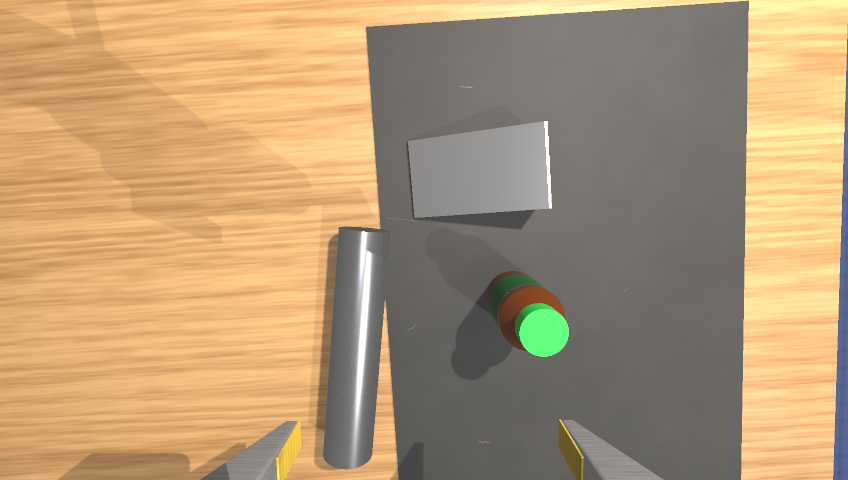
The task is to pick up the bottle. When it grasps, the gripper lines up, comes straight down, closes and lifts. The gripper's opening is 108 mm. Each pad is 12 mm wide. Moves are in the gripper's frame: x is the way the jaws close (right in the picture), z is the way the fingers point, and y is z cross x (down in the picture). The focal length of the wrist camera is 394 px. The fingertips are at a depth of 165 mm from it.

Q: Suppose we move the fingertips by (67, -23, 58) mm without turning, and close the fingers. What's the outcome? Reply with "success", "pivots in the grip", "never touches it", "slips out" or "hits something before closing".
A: never touches it

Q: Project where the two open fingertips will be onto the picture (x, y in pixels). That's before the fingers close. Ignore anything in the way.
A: (451, 333) and (645, 332)

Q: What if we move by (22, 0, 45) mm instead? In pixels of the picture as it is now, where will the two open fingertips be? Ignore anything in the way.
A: (368, 383) and (571, 382)

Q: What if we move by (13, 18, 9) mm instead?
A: (337, 458) and (579, 457)

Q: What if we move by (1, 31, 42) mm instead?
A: (330, 442) and (533, 441)

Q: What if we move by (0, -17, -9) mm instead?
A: (292, 404) and (566, 403)

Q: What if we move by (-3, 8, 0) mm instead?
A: (294, 452) and (550, 451)

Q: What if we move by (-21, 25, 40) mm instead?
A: (287, 435) and (492, 434)

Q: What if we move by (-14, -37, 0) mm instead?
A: (263, 349) and (525, 347)
